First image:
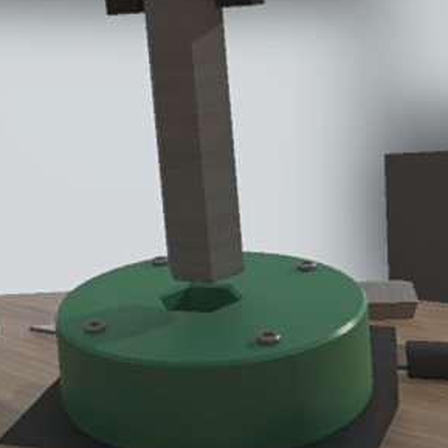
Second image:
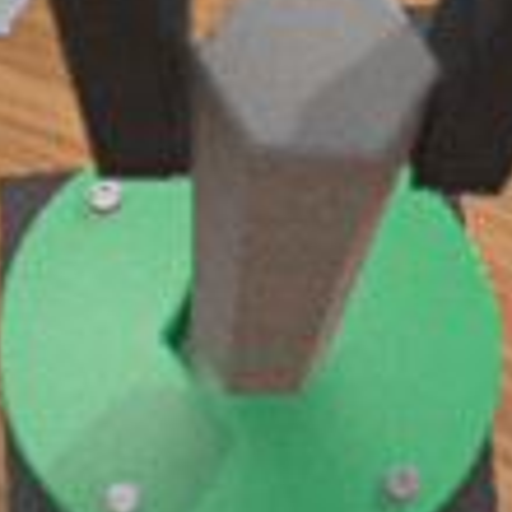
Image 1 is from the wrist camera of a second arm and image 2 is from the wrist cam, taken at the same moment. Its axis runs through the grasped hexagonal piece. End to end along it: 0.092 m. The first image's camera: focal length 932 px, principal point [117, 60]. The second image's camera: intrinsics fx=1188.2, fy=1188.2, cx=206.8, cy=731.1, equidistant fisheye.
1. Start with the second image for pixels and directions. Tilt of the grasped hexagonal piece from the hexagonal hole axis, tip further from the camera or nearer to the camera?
Further
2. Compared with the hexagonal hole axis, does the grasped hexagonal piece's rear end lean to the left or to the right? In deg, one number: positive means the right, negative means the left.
0
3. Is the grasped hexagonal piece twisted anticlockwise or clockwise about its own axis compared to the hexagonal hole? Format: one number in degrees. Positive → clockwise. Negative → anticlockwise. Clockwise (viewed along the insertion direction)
5
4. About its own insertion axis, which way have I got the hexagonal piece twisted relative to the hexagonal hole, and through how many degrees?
Clockwise, through 5 degrees.
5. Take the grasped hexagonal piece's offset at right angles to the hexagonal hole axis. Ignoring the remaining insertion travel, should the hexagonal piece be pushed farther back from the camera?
Yes.
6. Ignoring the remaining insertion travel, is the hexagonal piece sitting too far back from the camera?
No.
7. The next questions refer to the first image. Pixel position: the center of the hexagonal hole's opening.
[198, 296]
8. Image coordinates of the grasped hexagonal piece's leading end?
[205, 270]
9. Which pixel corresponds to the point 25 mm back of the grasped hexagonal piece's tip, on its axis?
[198, 183]
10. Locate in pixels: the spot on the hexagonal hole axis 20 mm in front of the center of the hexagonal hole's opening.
[193, 228]
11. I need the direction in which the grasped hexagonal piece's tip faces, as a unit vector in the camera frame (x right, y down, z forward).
[0.10, 0.99, 0.12]
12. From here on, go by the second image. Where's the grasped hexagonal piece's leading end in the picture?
[262, 338]
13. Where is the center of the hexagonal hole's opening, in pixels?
[234, 332]
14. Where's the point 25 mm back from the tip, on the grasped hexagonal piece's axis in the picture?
[272, 289]
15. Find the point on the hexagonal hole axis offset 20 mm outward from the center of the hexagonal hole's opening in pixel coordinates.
[237, 292]
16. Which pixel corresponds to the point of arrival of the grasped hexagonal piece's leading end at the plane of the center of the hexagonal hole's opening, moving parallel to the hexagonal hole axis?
[259, 355]
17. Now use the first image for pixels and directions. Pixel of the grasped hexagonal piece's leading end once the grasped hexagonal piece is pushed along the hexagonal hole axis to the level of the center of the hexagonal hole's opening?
[208, 303]
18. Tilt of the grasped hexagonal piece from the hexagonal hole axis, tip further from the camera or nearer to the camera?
Further
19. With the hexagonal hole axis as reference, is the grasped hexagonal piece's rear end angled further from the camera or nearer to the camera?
Nearer
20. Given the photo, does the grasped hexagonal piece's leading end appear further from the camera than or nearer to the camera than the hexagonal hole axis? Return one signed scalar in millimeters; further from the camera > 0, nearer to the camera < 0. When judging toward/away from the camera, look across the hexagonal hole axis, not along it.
-5.4
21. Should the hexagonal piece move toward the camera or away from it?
away
